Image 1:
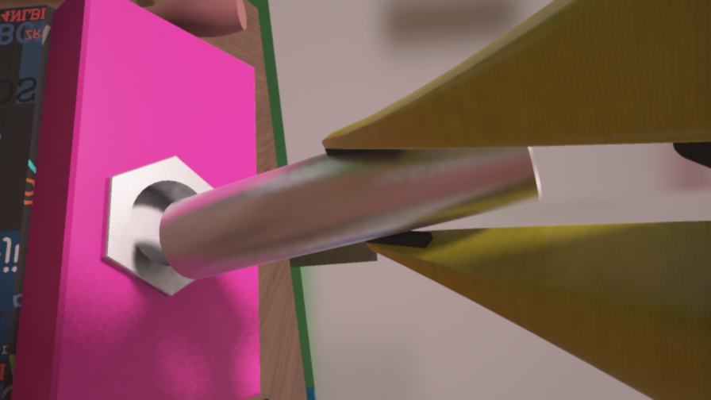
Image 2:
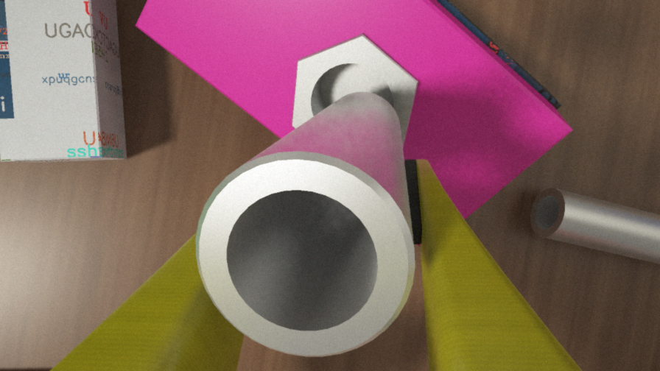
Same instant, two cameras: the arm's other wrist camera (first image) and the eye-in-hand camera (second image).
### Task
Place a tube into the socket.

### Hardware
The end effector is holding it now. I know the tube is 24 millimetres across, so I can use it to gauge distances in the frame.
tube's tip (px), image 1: [192, 238]
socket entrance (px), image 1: [173, 222]
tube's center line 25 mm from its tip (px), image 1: [262, 219]
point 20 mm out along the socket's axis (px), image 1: [214, 212]
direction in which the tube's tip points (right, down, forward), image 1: [-0.91, 0.24, 0.34]
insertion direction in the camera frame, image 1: [-0.82, 0.18, 0.54]
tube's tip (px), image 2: [361, 131]
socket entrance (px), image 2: [351, 105]
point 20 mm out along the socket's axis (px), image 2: [341, 126]
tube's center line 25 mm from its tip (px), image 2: [354, 145]
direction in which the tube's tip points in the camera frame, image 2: [0.14, -0.27, 0.95]
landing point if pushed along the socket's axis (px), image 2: [365, 119]
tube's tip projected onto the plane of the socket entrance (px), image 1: [171, 243]
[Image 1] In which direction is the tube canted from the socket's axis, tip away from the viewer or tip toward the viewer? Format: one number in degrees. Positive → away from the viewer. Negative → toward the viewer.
-13
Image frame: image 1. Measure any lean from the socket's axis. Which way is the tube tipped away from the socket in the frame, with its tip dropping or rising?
dropping
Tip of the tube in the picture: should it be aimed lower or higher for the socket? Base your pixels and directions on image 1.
higher
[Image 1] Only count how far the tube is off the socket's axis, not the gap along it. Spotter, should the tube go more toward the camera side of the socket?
No
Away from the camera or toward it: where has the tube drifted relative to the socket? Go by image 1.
Toward it
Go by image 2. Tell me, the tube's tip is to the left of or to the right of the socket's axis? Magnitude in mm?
6.0 mm right
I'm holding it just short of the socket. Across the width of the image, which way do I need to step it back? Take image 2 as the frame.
To the left.
